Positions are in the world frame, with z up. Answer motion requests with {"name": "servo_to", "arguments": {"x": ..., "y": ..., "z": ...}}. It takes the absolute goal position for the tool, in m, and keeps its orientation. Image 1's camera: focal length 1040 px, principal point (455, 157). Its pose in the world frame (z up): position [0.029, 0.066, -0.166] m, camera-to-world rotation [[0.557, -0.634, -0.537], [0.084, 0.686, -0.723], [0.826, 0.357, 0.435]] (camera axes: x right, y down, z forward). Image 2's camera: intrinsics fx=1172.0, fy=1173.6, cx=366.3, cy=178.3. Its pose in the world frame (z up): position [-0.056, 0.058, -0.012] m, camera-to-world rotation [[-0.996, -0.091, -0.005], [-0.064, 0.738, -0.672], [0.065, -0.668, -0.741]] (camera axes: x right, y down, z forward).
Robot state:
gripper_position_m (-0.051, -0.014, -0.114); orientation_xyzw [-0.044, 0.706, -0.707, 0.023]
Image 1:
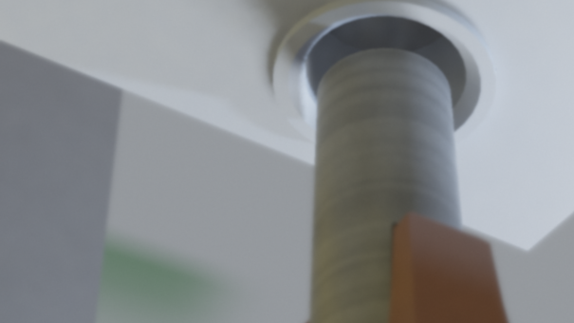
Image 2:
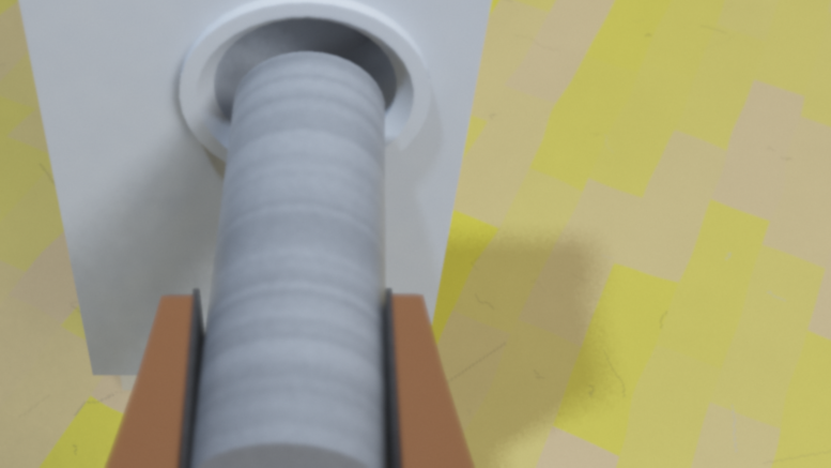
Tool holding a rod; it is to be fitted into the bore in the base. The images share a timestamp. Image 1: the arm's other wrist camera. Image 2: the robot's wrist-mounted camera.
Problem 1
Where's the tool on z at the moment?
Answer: -0.114
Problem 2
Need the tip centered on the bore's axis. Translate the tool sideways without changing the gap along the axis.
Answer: {"name": "servo_to", "arguments": {"x": -0.051, "y": -0.014, "z": -0.114}}
